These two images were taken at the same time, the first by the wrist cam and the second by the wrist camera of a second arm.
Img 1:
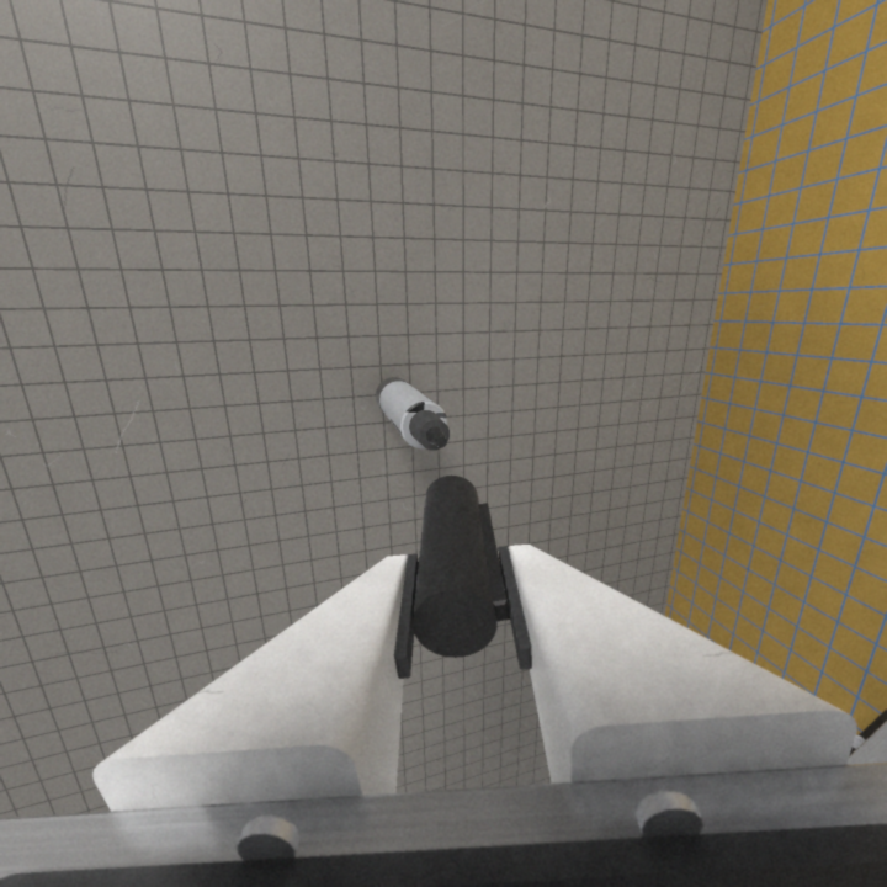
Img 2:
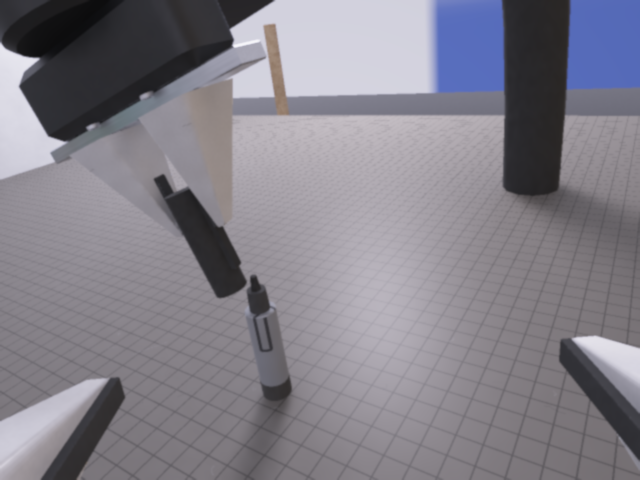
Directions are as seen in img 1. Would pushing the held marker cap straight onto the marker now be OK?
Not yet. Tilt the held marker cap's tail end 17° right and 3° up in the image, pivoting on its leading end. Shift the held marker cap 2.0 mm left and 15.6 mm up in the image. Then push it straight on.
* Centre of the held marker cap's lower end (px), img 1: (451, 499)
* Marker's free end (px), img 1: (441, 442)
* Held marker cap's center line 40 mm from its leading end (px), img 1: (454, 599)
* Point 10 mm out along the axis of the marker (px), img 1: (453, 453)
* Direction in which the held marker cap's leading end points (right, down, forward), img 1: [0.01, -0.34, 0.94]
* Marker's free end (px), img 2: (253, 275)
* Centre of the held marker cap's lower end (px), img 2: (232, 289)
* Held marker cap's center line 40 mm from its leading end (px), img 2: (188, 205)
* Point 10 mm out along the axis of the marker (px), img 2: (249, 256)
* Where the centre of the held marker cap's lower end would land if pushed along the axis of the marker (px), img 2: (233, 294)
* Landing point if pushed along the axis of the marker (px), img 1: (448, 495)
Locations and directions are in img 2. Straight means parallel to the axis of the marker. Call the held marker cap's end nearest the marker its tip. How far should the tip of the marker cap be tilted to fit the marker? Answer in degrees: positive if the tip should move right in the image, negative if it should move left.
-14°
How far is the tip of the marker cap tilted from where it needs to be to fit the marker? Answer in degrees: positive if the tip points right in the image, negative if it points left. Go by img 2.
+14°
